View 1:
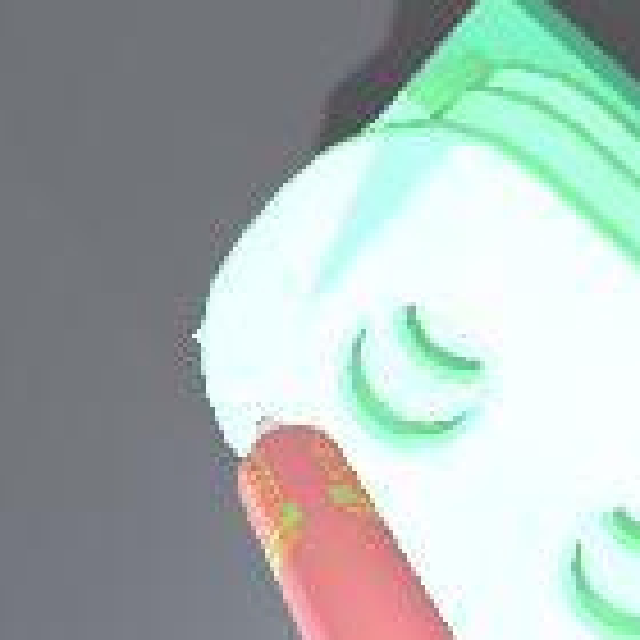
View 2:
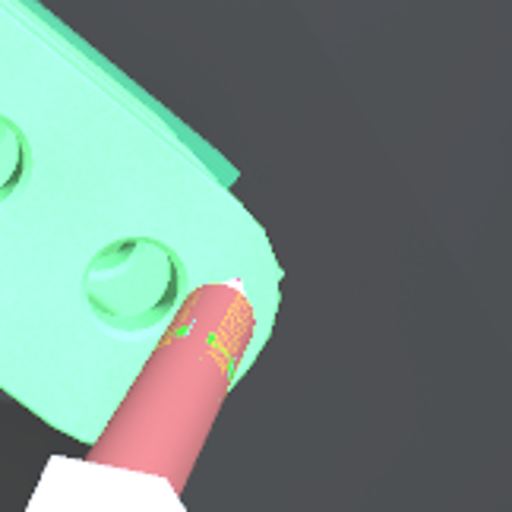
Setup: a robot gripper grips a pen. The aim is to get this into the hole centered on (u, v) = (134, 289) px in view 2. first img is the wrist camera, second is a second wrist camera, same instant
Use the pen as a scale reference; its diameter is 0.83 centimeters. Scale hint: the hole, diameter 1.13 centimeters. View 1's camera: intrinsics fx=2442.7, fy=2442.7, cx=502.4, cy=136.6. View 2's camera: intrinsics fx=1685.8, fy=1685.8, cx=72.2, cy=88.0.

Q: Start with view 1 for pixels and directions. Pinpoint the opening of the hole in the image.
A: (413, 374)
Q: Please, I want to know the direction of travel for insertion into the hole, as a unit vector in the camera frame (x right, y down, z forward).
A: [0.16, -0.14, 0.98]
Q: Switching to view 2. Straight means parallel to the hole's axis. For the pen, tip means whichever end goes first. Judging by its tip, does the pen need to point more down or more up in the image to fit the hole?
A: up
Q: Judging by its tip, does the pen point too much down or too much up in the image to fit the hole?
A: down
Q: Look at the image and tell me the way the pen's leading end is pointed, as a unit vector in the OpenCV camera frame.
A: [0.24, -0.16, 0.96]
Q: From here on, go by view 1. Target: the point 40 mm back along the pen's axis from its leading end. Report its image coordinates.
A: (353, 591)
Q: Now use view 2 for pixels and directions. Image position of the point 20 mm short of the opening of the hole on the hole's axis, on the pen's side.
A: (169, 347)
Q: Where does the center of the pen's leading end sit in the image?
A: (238, 281)
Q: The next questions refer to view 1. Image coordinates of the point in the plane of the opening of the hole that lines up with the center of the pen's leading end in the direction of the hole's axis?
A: (282, 398)
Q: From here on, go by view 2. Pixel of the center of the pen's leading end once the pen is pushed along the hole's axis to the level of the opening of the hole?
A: (224, 264)
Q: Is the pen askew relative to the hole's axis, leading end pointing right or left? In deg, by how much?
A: Right, 23°
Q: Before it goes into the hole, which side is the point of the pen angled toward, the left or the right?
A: It's angled toward the right.
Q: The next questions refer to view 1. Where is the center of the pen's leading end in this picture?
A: (263, 418)
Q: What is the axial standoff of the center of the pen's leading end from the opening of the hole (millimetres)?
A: 6.4 mm
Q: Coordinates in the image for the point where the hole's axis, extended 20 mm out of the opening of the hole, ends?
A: (361, 436)
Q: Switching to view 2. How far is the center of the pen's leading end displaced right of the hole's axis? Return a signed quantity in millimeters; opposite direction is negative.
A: 11.1
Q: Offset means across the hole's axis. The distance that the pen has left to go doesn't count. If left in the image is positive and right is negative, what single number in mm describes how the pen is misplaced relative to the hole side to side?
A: -11.1 mm
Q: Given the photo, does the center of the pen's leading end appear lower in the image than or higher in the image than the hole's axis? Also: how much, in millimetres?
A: Higher, 2.5 mm
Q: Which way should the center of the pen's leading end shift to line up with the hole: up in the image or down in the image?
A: Down
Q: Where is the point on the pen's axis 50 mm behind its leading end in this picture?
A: (155, 434)
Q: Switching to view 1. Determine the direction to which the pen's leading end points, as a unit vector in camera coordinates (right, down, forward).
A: [-0.24, -0.17, 0.96]
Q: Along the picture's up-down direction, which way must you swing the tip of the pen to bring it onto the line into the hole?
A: Downward
